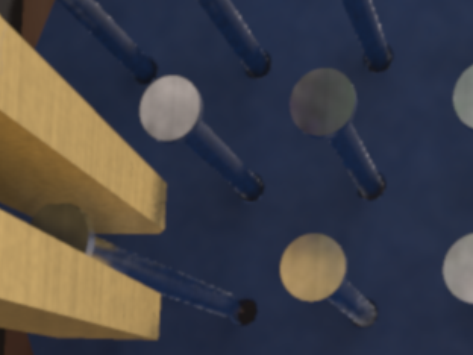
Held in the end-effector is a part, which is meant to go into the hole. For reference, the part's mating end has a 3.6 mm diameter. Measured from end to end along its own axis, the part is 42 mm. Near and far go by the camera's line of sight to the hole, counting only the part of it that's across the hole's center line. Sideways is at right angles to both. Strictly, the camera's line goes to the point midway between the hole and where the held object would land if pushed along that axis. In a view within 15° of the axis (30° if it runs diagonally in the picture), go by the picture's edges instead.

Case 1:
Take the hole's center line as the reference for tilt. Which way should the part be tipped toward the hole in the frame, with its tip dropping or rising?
dropping
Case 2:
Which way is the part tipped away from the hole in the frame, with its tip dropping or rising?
rising
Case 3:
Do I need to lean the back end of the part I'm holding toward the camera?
Yes.
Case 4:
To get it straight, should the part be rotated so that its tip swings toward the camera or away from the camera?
Away from the camera
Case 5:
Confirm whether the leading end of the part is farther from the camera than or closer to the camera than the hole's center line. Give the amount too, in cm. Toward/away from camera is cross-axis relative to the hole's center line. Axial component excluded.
0.02 cm closer
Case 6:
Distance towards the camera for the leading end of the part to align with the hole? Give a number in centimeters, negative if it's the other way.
-0.02
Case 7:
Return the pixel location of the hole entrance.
x=243, y=311
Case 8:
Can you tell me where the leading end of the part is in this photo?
x=241, y=310
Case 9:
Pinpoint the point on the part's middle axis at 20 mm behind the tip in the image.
x=170, y=283
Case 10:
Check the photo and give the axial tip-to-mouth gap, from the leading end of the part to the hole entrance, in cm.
0.10
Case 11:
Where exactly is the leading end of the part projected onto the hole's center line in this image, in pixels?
x=241, y=309
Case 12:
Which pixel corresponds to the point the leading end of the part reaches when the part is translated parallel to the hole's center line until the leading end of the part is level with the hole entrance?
x=244, y=312
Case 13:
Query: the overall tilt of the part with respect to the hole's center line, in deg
6
